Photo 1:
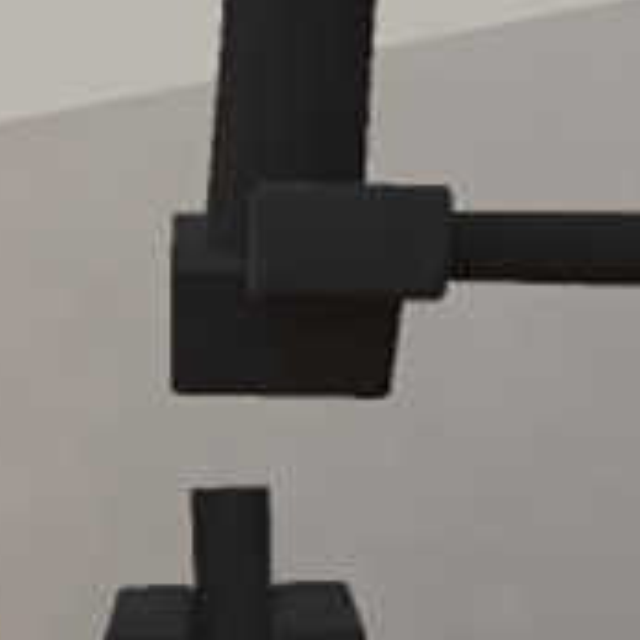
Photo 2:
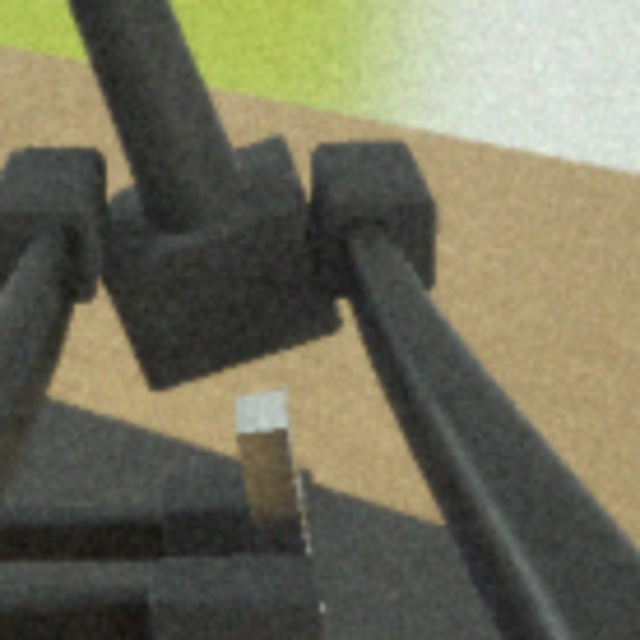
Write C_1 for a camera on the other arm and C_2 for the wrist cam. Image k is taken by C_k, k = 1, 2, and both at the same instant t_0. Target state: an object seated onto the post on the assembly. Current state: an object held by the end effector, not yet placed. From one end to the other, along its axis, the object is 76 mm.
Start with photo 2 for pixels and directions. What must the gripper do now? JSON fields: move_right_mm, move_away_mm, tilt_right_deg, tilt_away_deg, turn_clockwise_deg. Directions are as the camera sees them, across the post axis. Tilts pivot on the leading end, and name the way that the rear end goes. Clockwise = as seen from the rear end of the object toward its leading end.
{"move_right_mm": 0.1, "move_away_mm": 4.4, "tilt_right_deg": 11, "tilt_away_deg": 3, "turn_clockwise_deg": 2}
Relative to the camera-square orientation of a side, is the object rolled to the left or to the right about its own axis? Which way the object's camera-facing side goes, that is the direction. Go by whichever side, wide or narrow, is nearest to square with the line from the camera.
Left
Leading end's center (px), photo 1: [274, 360]
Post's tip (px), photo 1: [230, 479]
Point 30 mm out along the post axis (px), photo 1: [221, 145]
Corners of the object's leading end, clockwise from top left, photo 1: [170, 325], [366, 329], [392, 400], [169, 396]
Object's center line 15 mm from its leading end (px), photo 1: [286, 194]
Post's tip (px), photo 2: [261, 411]
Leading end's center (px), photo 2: [243, 313]
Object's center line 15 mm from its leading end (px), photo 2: [180, 156]
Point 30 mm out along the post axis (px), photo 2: [205, 90]
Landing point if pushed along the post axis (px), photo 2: [263, 433]
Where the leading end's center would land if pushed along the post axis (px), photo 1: [275, 477]
